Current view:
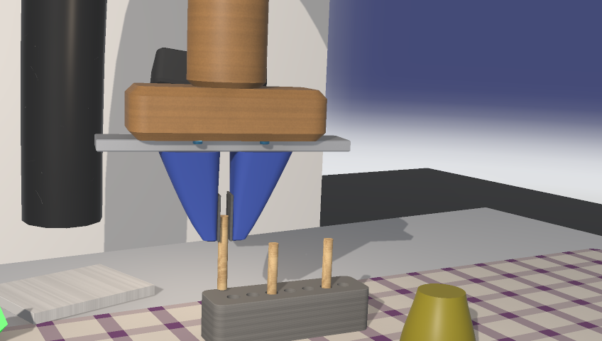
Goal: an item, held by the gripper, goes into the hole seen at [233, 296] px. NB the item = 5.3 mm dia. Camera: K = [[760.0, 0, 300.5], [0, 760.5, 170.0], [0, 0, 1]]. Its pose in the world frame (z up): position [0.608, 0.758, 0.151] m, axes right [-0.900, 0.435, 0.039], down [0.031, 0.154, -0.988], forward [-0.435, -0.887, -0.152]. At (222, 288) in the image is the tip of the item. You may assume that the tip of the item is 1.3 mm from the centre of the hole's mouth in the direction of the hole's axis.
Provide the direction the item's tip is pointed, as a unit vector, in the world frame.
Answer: [-0.01, 0.00, -1.00]
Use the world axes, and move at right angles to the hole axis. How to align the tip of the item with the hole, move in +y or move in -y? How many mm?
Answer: +y, 11.2 mm
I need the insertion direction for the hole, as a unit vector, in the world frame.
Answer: [0.00, 0.00, -1.00]
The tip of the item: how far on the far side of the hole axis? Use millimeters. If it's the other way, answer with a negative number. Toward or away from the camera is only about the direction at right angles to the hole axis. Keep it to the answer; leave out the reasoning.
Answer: 9.6
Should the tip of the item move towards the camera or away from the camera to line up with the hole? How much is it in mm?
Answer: Towards, 9.6 mm
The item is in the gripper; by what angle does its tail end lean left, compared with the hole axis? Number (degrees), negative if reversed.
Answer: 0
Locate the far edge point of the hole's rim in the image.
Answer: (233, 294)
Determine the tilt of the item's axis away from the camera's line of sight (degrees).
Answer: 72°
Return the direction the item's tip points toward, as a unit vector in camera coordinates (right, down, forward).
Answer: [-0.03, 0.99, 0.15]
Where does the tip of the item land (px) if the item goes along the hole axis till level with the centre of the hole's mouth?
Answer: (222, 290)
